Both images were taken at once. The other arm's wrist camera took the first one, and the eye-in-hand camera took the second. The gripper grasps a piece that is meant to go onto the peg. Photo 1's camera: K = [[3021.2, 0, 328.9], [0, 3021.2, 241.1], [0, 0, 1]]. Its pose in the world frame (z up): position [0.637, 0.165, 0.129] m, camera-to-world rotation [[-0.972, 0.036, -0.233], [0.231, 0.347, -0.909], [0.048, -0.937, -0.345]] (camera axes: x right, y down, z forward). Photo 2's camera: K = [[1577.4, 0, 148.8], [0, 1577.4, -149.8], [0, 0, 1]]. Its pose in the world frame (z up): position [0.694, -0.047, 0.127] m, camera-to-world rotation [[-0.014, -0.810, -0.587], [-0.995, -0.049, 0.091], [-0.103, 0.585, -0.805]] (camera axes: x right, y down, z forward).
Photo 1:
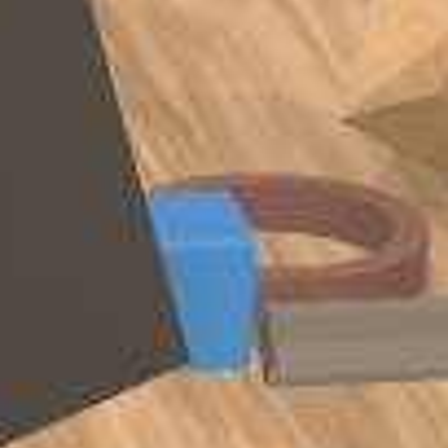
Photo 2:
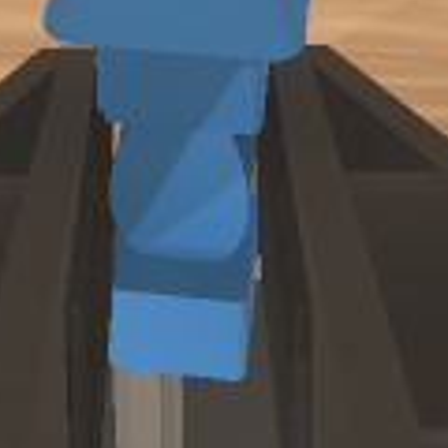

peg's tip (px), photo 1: (265, 346)
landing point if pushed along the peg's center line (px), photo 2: (184, 330)
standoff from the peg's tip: 1.4 mm
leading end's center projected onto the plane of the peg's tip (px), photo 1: (258, 277)
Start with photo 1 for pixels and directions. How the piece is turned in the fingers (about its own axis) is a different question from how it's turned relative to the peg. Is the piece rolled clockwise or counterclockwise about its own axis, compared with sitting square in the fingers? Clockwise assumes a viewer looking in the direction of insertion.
clockwise
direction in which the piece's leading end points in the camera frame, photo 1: [0.97, -0.04, 0.23]
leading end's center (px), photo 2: (184, 319)
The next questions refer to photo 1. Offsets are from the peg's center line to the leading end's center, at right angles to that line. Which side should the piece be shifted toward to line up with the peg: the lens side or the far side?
the lens side
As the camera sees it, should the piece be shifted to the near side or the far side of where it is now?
the near side
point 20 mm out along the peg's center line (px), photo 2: (142, 110)
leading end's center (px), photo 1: (239, 278)
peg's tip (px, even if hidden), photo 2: (146, 285)
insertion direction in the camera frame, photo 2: [0.01, 0.81, 0.59]
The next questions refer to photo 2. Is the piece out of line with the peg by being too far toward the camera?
Yes
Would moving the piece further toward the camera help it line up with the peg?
No
